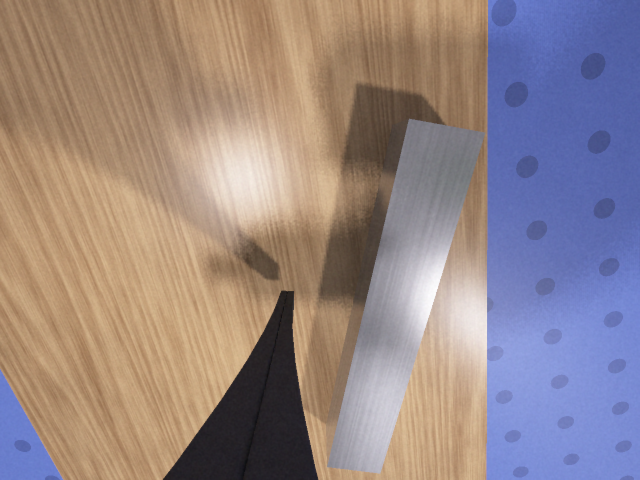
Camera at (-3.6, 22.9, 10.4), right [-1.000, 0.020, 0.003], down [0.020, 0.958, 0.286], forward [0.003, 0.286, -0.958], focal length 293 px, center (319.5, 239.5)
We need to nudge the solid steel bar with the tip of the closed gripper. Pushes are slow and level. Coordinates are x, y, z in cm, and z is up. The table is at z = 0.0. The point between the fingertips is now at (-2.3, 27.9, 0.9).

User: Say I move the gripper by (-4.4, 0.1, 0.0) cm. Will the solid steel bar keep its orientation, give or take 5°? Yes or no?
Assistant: No

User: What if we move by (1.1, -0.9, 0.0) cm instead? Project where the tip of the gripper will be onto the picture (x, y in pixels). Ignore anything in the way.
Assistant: (254, 275)
